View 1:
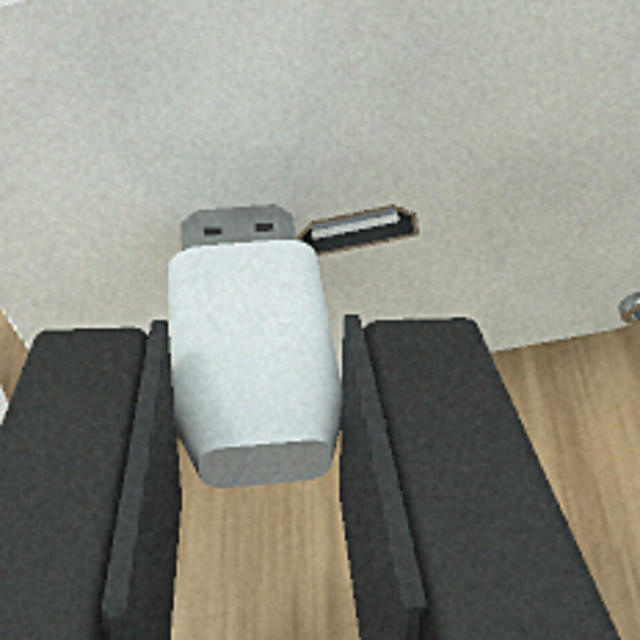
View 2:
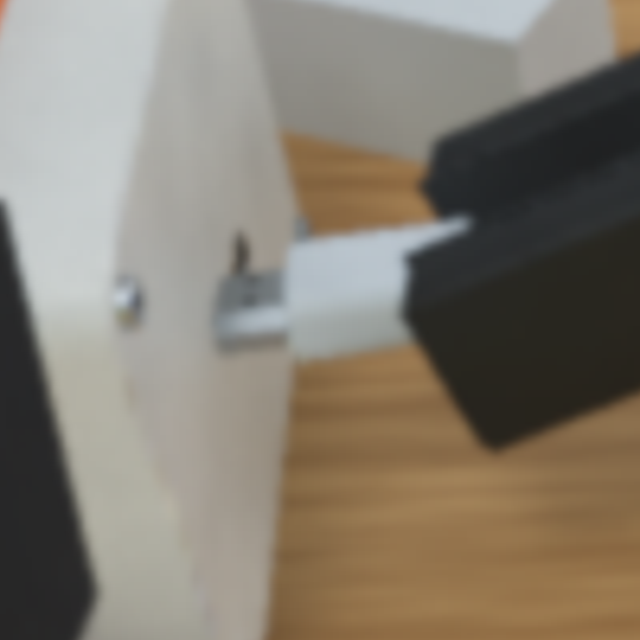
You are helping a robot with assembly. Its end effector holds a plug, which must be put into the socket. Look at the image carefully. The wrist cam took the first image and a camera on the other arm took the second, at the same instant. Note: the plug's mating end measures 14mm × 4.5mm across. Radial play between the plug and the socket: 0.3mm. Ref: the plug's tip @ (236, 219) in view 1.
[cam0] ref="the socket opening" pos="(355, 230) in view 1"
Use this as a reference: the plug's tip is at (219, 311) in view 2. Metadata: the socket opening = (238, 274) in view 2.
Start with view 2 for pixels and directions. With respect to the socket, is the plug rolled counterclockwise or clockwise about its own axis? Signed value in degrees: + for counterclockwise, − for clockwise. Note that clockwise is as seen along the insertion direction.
-13
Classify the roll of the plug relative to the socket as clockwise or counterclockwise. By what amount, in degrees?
clockwise, 13°
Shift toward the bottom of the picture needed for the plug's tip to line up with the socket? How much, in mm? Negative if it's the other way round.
-4.4
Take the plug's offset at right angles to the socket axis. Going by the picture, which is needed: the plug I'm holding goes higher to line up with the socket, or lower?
higher
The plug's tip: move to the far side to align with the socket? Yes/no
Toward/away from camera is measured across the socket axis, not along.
yes
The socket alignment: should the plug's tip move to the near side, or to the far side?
far side
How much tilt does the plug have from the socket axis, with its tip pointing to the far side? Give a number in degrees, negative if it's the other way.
-2
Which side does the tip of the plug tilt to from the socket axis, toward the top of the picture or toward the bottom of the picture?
down
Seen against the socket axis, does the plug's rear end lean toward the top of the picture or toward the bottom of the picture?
up
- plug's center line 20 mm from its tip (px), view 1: (250, 340)
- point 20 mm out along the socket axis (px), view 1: (376, 351)
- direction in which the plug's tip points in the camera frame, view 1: [-0.09, -0.75, 0.66]
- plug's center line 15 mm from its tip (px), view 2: (342, 295)
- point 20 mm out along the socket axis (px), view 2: (392, 258)
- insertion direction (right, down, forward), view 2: [-0.99, 0.10, -0.04]
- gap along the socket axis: 0.5 mm
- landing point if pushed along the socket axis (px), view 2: (215, 311)
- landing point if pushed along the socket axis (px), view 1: (236, 217)
